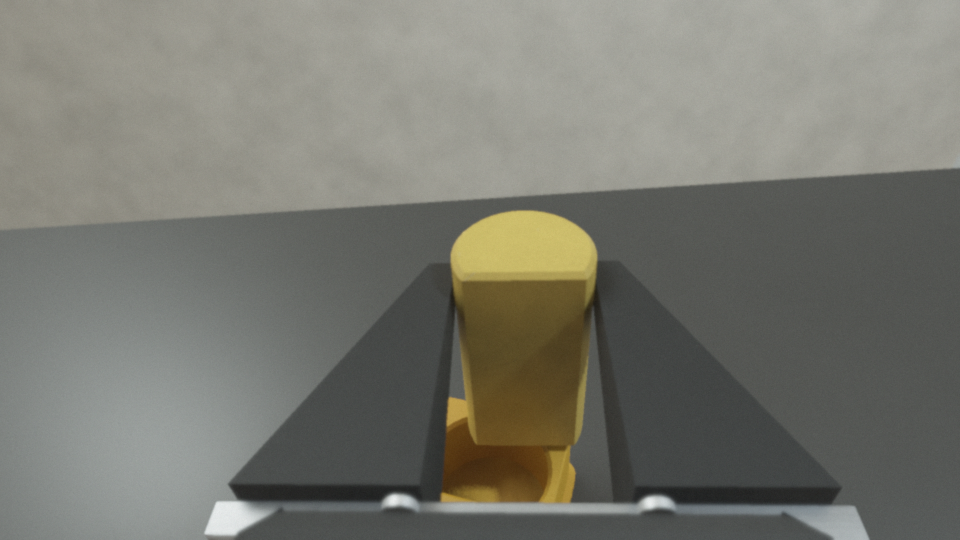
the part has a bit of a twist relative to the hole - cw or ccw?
ccw

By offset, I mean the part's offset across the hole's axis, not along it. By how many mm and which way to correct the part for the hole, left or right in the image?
10.8 mm left

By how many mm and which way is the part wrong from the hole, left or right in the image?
10.8 mm right

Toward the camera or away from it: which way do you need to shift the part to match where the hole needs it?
Toward

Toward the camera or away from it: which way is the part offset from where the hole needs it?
Away

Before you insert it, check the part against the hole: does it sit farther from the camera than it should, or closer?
Farther

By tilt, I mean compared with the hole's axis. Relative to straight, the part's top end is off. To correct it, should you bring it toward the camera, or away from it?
toward
